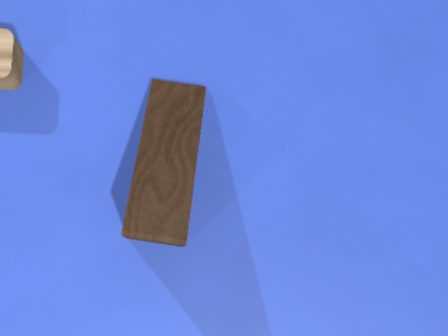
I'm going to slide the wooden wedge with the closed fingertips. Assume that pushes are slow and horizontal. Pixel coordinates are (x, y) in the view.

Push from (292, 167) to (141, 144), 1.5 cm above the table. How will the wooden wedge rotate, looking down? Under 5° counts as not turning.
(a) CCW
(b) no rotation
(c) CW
a
